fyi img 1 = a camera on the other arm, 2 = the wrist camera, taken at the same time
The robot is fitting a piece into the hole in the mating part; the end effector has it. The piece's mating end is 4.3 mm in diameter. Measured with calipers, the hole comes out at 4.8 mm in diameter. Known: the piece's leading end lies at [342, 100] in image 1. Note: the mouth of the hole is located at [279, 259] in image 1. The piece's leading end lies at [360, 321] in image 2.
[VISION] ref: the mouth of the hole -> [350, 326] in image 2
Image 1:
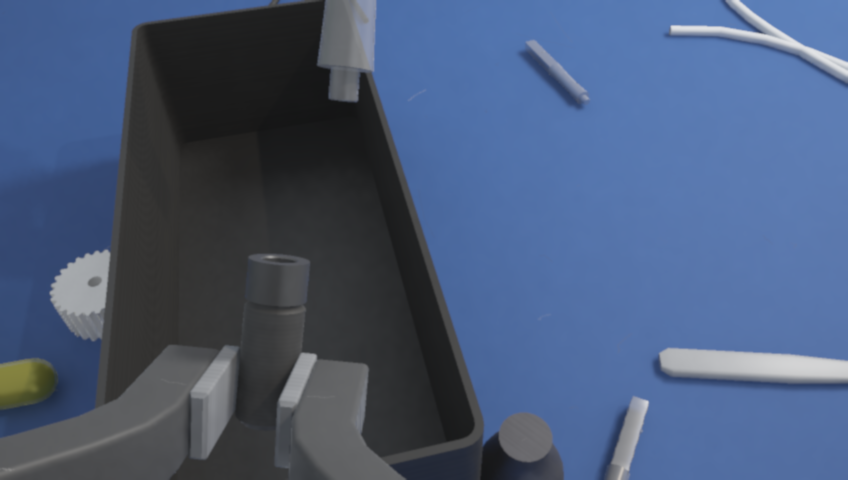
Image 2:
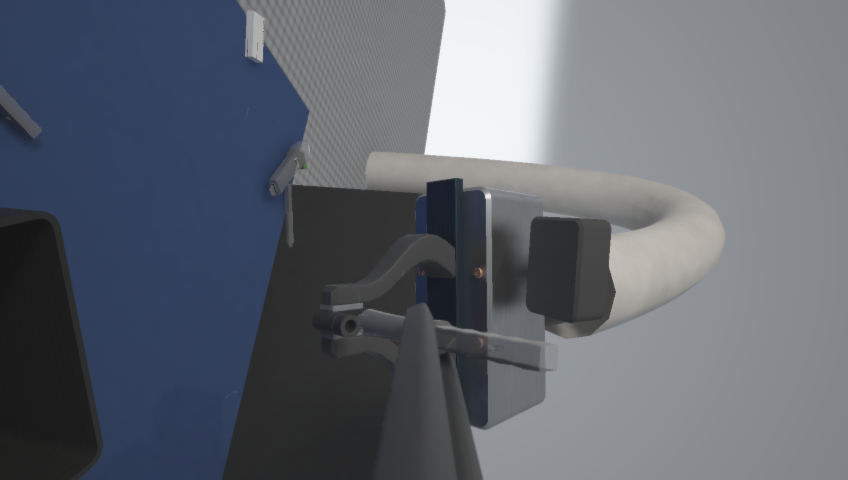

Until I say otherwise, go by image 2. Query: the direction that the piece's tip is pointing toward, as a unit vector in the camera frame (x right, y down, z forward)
[-0.66, 0.02, 0.75]
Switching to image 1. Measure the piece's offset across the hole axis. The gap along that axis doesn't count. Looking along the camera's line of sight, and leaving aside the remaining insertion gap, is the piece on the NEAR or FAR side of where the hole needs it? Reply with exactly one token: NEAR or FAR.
FAR
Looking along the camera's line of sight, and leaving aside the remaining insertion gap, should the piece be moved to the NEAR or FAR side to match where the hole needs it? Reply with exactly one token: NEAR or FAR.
NEAR
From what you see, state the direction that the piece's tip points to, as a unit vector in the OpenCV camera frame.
[-0.10, 0.98, 0.15]
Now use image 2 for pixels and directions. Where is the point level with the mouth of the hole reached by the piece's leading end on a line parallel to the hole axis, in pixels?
[325, 314]
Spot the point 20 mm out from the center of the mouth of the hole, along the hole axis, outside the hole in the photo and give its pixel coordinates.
[381, 332]
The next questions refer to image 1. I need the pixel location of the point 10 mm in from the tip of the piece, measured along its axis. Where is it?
[348, 32]
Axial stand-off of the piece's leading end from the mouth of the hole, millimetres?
23.6 mm
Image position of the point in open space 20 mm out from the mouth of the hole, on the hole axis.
[292, 116]
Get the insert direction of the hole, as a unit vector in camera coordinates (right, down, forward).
[-0.12, 0.99, 0.12]
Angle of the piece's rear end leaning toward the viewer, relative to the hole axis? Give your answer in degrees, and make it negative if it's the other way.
1
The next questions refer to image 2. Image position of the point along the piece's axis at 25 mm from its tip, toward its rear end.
[411, 330]
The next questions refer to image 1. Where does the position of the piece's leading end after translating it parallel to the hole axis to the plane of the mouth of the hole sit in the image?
[327, 253]
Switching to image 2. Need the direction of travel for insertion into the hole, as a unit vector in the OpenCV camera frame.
[-0.64, 0.04, 0.77]
